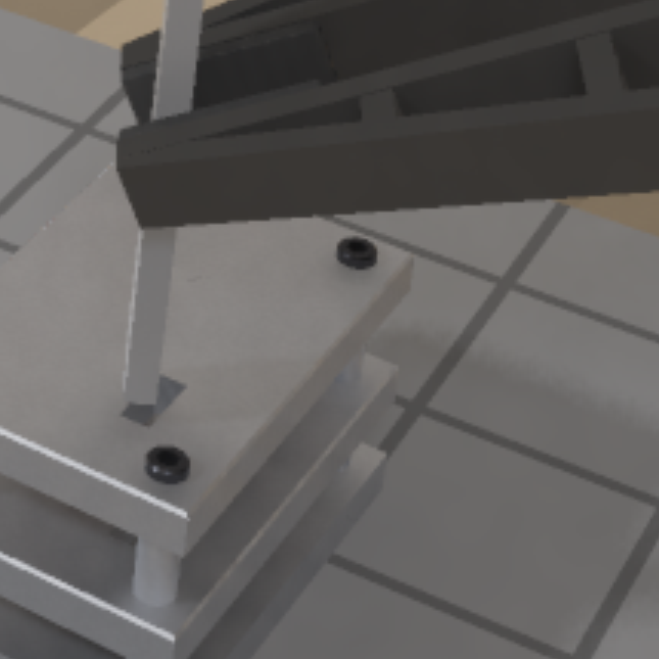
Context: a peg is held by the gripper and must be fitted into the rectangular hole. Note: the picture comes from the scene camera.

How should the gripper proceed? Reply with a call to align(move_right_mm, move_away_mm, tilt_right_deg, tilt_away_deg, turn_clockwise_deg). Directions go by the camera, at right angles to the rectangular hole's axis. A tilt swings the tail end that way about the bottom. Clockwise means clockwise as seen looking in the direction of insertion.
align(1.7, 0.5, -1, 3, 27)
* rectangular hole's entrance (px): (153, 400)
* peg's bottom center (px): (140, 380)
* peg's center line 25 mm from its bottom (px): (160, 203)
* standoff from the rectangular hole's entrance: 2.8 mm
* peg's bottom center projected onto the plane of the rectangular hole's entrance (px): (138, 401)
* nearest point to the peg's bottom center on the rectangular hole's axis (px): (155, 380)
